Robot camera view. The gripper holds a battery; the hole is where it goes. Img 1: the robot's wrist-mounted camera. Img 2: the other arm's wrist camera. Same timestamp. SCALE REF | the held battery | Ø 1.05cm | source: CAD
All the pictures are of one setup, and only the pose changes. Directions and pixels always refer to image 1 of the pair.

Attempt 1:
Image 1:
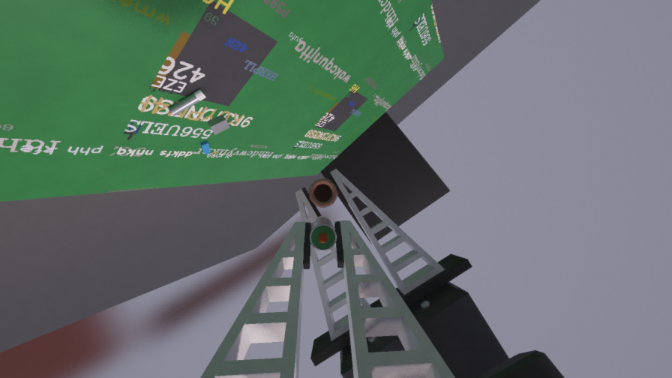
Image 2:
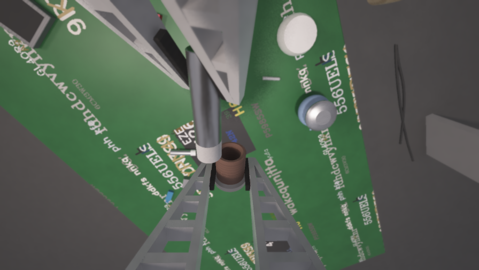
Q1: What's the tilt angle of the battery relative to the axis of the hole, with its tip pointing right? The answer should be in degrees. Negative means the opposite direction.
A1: 0
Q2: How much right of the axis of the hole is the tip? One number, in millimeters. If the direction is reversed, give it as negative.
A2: -0.2
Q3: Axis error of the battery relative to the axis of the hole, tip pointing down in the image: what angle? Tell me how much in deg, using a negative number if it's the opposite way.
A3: 0
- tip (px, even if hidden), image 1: (322, 225)
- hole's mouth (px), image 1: (323, 192)
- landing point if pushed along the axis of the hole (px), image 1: (322, 223)

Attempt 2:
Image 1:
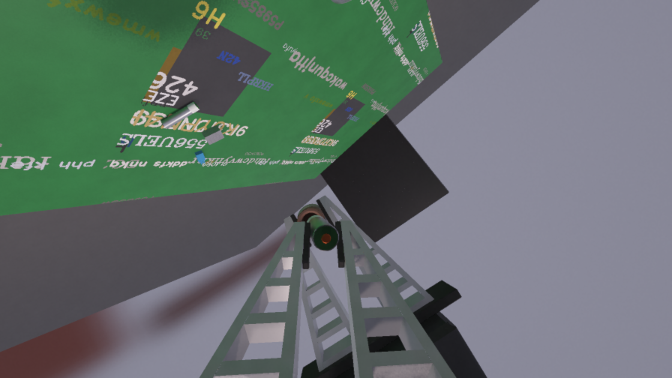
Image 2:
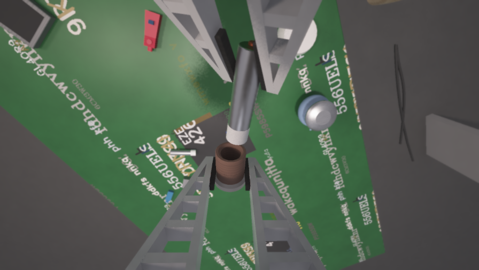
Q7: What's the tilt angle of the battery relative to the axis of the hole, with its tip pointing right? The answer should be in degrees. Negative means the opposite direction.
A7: -6
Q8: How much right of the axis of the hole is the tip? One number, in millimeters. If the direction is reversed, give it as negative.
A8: 3.3
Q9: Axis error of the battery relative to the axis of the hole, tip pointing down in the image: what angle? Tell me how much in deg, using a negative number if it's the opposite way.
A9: 0
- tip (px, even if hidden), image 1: (316, 224)
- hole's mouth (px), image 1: (311, 222)
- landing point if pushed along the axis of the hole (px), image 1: (316, 222)

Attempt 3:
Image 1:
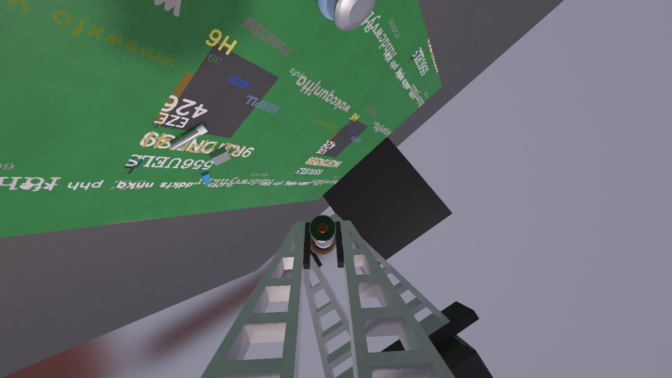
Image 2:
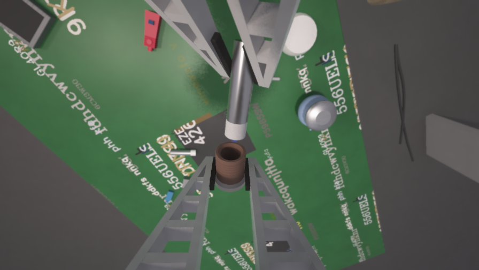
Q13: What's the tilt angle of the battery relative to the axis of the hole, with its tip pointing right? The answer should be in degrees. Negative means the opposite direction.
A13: 1
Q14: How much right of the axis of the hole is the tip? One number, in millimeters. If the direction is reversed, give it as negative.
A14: 0.9
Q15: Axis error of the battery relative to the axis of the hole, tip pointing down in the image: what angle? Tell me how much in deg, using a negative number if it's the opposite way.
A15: 10
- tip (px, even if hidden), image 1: (323, 238)
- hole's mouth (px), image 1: (322, 240)
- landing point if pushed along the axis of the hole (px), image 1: (323, 236)

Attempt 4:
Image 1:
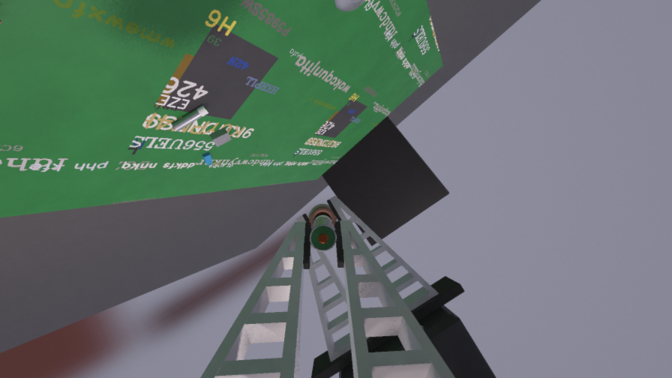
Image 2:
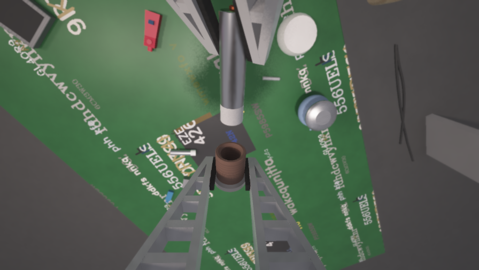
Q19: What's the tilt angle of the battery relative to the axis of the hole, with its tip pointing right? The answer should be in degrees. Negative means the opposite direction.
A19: 0
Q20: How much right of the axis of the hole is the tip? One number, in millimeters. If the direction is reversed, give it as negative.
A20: 0.0
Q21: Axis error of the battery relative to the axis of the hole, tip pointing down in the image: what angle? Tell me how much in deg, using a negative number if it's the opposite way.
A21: 0
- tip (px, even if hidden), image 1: (322, 224)
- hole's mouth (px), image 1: (322, 220)
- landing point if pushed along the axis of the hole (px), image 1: (322, 220)
